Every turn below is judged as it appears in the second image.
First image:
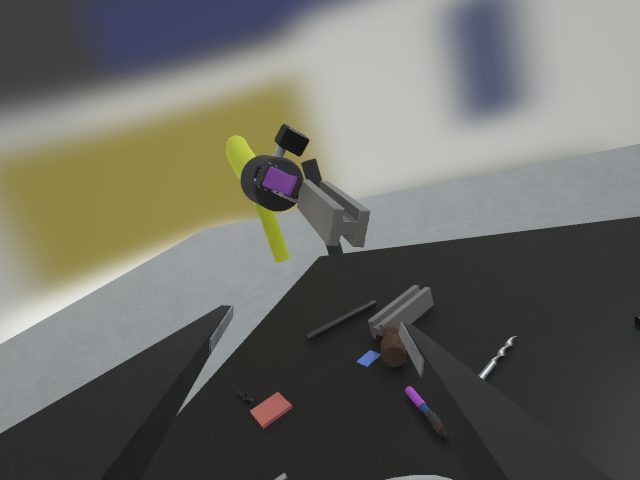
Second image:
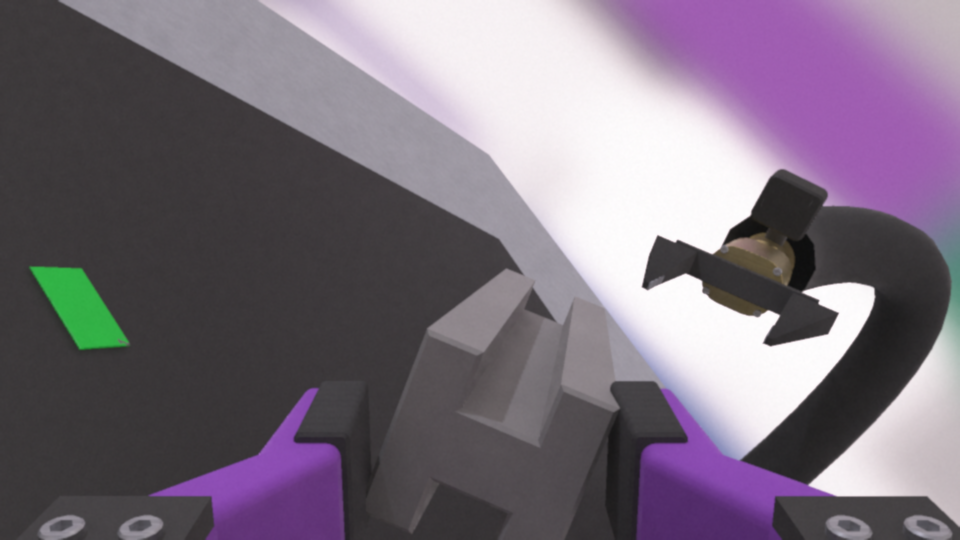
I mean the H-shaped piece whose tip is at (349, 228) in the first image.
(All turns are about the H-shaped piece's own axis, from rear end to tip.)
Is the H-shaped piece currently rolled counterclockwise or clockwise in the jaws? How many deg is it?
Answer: 21° clockwise
